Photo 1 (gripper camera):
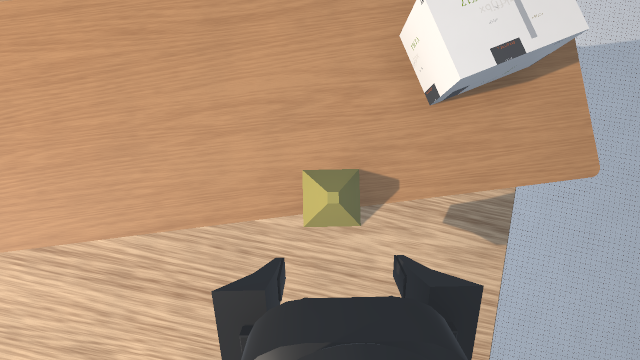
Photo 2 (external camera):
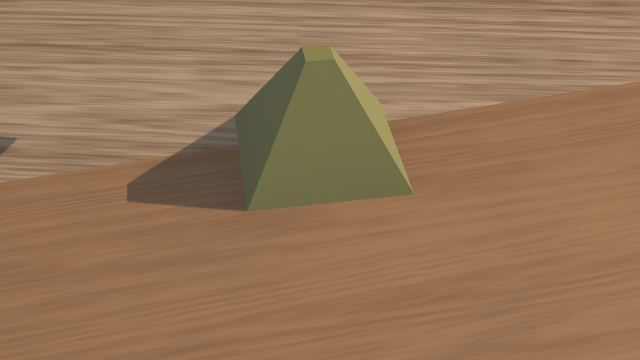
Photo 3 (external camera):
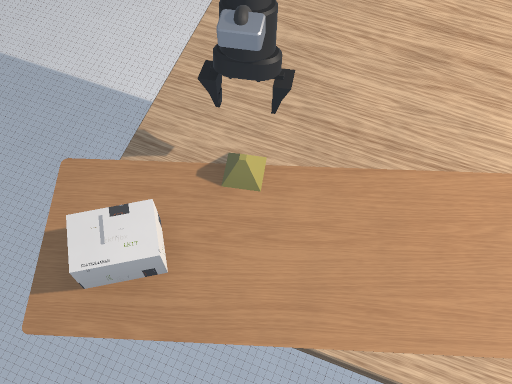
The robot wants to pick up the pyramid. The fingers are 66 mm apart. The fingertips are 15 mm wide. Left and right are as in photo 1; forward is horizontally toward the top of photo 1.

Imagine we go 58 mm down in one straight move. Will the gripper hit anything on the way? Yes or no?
No
